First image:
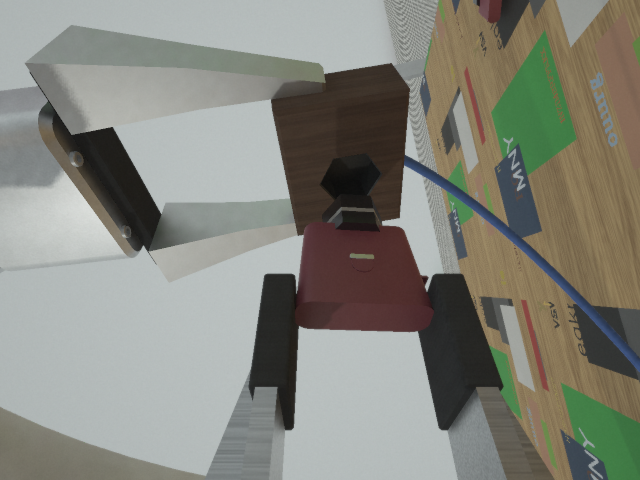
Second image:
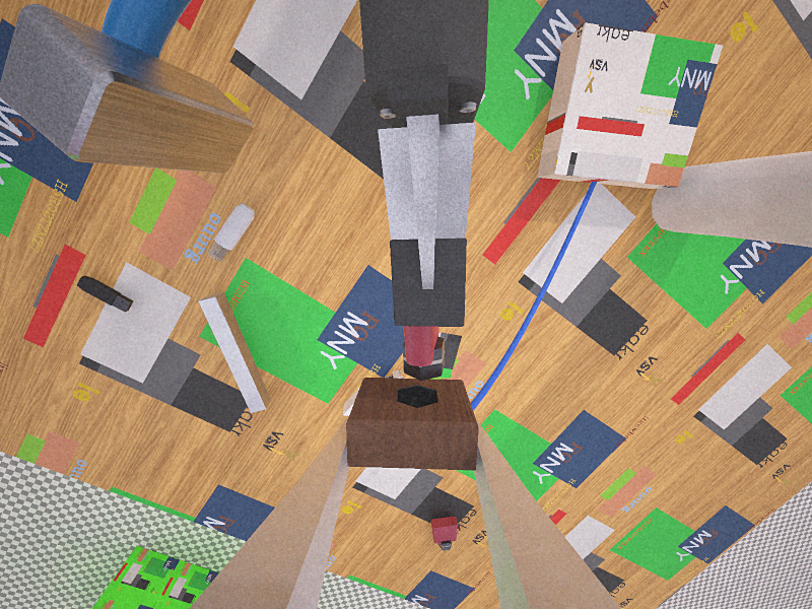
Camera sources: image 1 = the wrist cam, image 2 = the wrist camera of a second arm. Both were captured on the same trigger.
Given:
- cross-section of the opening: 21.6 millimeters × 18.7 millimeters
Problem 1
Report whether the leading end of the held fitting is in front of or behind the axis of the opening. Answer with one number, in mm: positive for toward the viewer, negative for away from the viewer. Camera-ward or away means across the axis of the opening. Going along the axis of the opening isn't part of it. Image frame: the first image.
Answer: -2
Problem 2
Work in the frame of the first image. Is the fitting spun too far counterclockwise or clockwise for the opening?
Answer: Clockwise
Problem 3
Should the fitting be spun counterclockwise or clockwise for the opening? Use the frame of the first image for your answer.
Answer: Counterclockwise
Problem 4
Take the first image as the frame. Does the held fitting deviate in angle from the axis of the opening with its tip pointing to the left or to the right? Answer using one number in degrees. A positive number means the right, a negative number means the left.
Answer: +6
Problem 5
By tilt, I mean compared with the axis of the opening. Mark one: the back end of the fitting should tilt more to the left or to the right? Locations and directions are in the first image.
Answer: right
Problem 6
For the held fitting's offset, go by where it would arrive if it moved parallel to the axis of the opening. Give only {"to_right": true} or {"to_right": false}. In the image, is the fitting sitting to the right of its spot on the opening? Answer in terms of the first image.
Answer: {"to_right": false}
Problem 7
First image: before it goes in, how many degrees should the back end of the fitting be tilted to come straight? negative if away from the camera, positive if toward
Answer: -4°
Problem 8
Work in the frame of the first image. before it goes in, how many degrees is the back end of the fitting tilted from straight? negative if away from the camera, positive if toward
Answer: +4°
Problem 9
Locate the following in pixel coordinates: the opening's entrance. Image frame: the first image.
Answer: [351, 179]
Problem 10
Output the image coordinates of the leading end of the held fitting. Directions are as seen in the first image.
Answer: [351, 214]
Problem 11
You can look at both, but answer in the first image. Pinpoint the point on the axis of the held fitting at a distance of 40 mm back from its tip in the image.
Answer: [364, 316]
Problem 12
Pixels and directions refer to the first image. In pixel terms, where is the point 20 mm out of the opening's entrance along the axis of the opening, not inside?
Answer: [363, 217]
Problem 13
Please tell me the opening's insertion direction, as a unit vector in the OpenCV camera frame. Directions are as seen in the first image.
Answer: [-0.14, -0.71, 0.69]
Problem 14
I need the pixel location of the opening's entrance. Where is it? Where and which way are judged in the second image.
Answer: [417, 395]
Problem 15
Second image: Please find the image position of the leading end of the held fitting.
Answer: [424, 369]
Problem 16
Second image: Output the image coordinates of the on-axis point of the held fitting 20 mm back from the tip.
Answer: [423, 329]
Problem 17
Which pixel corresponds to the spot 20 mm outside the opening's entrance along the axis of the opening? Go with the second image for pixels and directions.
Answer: [418, 355]
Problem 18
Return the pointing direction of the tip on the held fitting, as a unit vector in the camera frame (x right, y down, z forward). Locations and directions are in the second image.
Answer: [0.04, 0.95, 0.32]
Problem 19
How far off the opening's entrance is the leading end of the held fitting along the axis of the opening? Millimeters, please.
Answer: 14 mm
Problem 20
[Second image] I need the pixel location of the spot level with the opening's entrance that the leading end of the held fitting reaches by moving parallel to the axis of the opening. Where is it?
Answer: [423, 398]
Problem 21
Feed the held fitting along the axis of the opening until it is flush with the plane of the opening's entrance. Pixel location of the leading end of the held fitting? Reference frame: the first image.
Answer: [343, 187]
